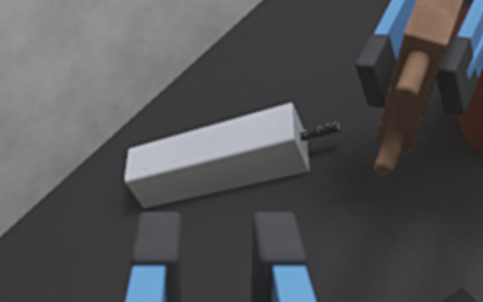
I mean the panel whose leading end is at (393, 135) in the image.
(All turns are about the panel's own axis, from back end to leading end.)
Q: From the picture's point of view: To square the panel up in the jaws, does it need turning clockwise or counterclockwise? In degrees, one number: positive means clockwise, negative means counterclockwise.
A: -22
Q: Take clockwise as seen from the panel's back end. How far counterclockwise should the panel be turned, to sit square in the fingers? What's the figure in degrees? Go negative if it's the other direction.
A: -22
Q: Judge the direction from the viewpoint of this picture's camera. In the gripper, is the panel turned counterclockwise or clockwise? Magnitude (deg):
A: clockwise, 22°
